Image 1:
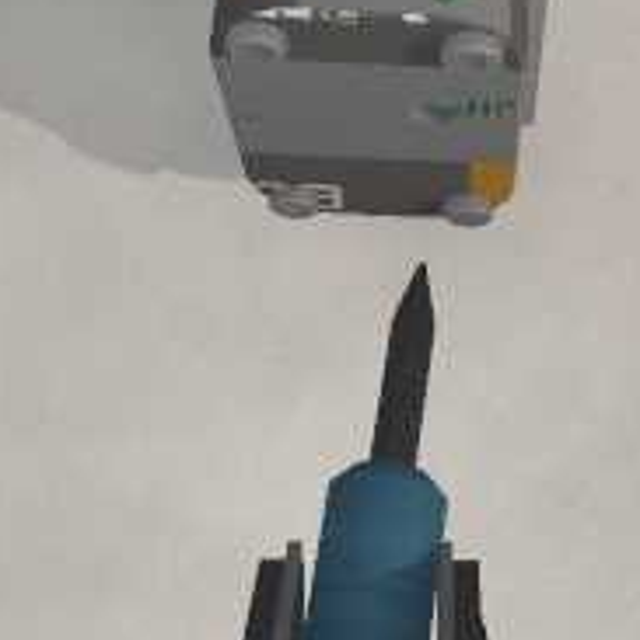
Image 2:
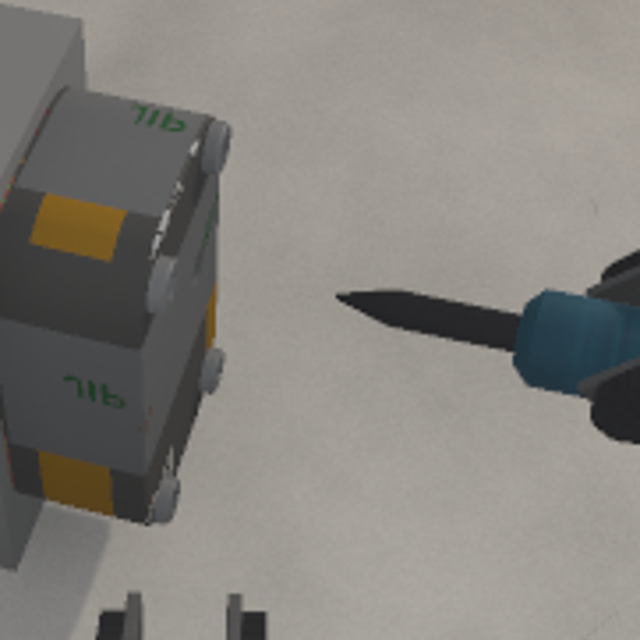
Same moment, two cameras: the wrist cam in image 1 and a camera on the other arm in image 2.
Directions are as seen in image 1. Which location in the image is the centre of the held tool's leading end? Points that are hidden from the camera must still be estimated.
(422, 263)
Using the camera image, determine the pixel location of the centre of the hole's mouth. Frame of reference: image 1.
(431, 114)
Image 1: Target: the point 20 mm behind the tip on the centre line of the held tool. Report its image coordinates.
(394, 449)
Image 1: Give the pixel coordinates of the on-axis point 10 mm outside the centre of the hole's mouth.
(425, 199)
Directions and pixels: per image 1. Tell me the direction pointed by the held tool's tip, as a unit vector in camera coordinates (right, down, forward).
[0.14, -0.84, 0.53]
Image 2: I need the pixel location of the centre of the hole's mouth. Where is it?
(198, 266)
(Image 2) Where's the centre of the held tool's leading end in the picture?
(336, 296)
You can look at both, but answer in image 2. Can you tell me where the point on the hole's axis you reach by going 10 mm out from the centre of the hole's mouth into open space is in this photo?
(278, 284)
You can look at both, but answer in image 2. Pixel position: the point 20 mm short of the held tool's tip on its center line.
(500, 330)
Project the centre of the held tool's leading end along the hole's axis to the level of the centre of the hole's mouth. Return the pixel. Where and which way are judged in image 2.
(198, 266)
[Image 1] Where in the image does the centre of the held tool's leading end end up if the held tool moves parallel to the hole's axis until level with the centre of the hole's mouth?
(431, 114)
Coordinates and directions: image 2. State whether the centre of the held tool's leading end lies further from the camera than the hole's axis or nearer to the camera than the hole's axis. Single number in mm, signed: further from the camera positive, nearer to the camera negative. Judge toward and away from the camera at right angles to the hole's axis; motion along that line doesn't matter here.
0.0
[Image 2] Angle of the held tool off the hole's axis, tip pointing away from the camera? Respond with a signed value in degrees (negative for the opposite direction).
+7.0
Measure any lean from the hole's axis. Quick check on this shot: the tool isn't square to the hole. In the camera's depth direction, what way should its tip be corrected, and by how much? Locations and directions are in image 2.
Toward the camera, 7.0°
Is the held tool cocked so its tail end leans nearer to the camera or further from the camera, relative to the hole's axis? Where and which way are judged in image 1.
nearer
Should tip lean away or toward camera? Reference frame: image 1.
toward
